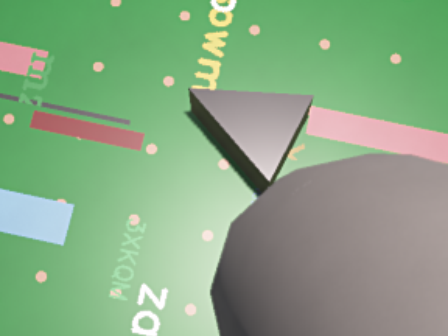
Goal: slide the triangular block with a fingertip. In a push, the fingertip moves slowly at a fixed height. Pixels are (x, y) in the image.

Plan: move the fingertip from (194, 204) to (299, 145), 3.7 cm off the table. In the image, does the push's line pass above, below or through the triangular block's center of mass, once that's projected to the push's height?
Below it

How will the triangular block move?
It slides, and turns counterclockwise by about 50° (seen from above).
